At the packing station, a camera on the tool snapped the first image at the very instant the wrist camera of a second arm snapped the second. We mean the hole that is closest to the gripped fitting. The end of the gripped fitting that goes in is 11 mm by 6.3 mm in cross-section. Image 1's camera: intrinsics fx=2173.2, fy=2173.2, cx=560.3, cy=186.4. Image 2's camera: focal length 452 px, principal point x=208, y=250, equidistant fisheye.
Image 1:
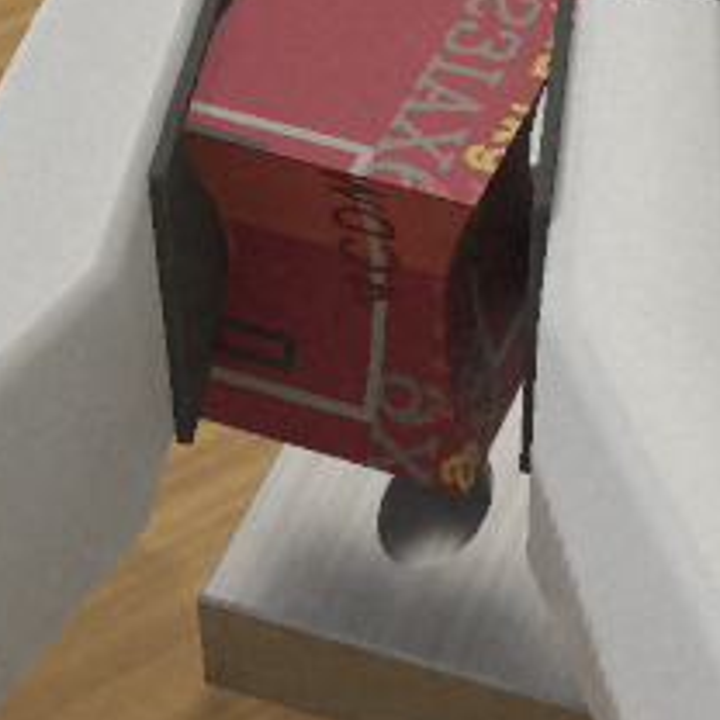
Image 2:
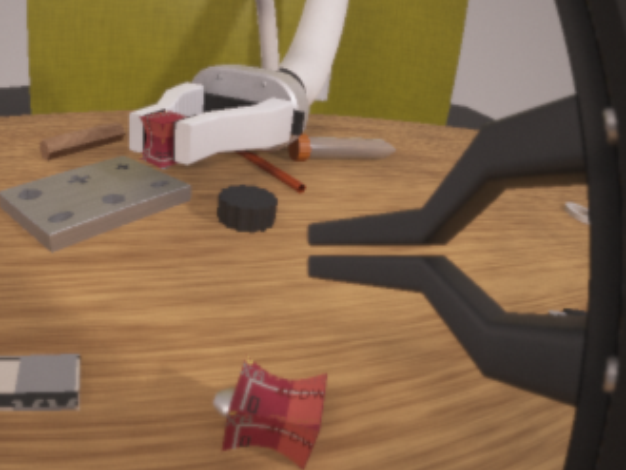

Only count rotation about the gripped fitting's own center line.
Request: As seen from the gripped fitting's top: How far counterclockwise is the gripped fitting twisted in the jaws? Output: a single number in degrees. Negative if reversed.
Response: -15
